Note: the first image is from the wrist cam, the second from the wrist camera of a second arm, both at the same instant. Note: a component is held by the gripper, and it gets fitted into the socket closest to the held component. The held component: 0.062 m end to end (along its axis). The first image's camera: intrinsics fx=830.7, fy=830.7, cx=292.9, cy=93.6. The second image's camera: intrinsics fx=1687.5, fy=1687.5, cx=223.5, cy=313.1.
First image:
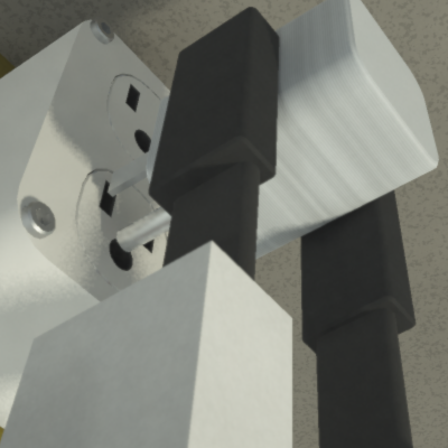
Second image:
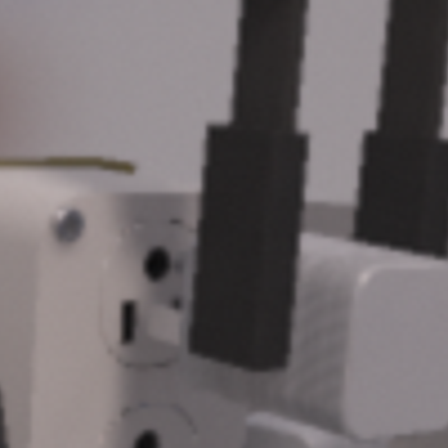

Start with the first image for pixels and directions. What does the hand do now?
Move the component 2 mm down in the image and 2 mm away from the camera. Then slide it straight in.
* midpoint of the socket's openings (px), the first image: [125, 233]
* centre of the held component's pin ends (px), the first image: [127, 221]
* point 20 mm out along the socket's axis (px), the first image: [201, 190]
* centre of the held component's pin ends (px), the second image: [178, 291]
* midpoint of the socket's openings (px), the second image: [155, 294]
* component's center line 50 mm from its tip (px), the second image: [361, 338]
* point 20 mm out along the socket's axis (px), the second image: [223, 311]
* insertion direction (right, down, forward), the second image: [-0.66, -0.17, 0.73]
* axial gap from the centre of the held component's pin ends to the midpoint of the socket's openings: 3 mm
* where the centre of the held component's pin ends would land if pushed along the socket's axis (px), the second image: [167, 289]
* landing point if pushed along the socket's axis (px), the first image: [115, 228]
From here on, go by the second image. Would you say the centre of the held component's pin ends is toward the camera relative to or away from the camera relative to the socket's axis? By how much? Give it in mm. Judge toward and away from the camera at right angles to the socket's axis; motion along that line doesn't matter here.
away, 3 mm
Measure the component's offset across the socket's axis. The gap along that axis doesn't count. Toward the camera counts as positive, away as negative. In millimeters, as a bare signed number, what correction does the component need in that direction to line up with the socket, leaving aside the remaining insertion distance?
3
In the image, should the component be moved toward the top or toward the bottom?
Bottom
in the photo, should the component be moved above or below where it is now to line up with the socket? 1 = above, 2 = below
2
